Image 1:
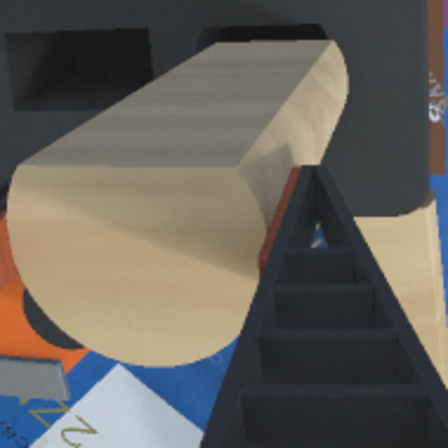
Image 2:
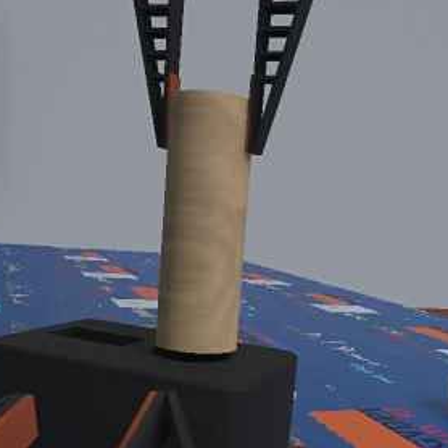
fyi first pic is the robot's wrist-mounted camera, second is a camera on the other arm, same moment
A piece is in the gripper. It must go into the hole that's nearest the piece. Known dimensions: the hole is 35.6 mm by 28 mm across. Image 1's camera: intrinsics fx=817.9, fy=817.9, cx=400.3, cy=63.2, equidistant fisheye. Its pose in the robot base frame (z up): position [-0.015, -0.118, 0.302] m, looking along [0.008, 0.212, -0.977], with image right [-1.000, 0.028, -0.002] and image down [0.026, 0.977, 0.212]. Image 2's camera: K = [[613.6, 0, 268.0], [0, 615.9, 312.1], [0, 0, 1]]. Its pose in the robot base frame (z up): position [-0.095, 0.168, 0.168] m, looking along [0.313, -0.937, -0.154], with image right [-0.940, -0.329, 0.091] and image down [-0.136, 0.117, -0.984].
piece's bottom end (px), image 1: (276, 82)
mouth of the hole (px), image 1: (263, 65)
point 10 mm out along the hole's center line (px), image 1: (256, 74)
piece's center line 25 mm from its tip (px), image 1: (255, 104)
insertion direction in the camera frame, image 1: [0.00, -0.21, 0.98]
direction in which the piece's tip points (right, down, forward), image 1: [0.03, -0.17, 0.98]
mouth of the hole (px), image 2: (191, 352)
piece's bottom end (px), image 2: (196, 345)
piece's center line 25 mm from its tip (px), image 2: (200, 288)
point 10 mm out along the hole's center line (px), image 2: (192, 330)
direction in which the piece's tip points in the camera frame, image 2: [-0.08, 0.99, 0.11]
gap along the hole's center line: 4.3 mm
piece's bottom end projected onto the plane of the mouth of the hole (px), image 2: (195, 355)
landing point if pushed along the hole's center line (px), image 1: (278, 78)

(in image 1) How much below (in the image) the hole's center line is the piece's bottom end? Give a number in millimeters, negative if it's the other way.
+3.1

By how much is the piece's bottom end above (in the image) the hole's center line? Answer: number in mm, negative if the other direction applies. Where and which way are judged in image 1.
-3.1

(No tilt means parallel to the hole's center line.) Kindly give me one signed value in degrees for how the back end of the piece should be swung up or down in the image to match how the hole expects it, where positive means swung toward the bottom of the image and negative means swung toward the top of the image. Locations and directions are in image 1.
+2°

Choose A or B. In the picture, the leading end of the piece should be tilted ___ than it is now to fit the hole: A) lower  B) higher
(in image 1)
B

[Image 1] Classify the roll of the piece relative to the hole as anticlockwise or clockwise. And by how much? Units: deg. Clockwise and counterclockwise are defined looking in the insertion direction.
0°

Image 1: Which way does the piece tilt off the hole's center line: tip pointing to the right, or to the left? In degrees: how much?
1° right

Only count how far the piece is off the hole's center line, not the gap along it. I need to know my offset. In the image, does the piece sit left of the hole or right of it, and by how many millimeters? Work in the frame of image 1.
Right of it, 3.8 mm

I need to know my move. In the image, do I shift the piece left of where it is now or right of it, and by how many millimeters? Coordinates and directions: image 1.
Left of it, 3.8 mm
